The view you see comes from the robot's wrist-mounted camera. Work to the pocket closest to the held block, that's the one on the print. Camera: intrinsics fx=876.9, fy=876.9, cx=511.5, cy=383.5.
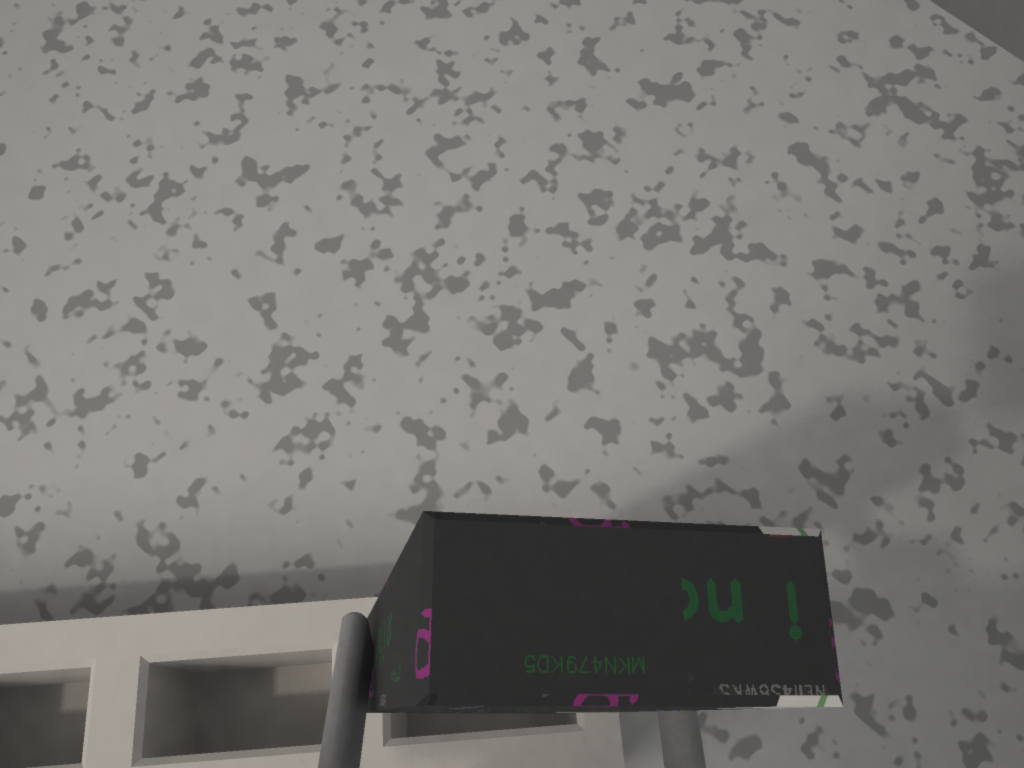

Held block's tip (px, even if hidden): [465, 667]
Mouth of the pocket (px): [481, 683]
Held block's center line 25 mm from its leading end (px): [497, 657]
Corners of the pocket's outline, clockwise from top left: [387, 643], [568, 629], [577, 723], [389, 738]
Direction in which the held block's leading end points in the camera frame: [-0.21, 0.35, 0.91]
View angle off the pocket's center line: 3.5°

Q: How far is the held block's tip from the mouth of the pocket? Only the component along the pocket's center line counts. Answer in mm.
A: Can't tell exactly when looking along the axis: roughly 27 to 45 mm. A side view would help.
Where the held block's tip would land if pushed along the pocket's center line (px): [473, 681]
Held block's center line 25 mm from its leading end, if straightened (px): [457, 653]

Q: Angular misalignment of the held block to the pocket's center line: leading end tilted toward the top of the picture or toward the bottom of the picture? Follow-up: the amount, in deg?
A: 1.0° up

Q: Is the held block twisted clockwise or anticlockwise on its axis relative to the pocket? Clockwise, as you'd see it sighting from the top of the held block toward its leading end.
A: Clockwise

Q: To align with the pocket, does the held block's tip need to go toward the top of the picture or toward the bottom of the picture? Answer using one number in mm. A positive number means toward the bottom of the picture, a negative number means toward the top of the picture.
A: 0.2

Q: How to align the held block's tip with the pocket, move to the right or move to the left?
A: Right

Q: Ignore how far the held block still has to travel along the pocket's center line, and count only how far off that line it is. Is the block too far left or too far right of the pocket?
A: left
